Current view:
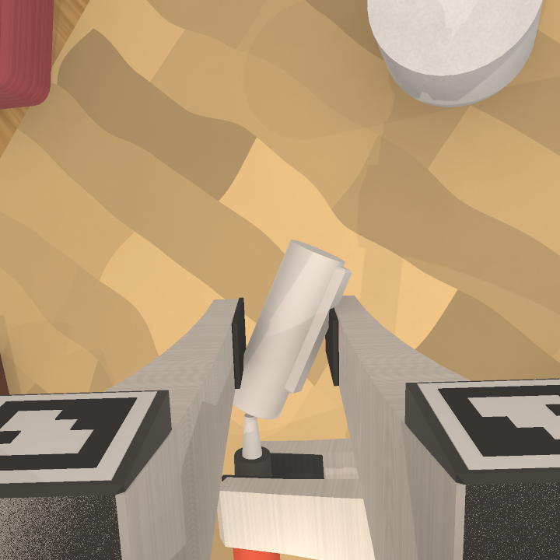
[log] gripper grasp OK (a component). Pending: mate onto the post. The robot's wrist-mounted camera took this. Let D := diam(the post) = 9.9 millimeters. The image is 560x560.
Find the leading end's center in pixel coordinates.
(253, 404)

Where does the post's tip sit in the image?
(250, 414)

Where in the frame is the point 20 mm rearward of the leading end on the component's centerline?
(284, 329)

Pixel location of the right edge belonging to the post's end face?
(256, 414)

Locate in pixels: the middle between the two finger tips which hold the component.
(285, 324)

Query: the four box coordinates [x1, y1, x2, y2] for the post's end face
[244, 412, 256, 417]

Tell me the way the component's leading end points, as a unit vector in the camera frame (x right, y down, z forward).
[-0.38, 0.91, 0.16]

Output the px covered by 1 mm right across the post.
4.1

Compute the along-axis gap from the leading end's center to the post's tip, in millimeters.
3.5

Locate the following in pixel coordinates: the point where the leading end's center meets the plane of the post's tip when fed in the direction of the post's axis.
(254, 418)

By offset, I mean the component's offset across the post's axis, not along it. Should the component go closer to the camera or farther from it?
Farther

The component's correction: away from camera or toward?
Away from the camera.

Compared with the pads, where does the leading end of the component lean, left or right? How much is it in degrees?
24 deg left

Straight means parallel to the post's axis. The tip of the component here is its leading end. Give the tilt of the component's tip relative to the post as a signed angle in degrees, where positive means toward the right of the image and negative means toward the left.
-24°
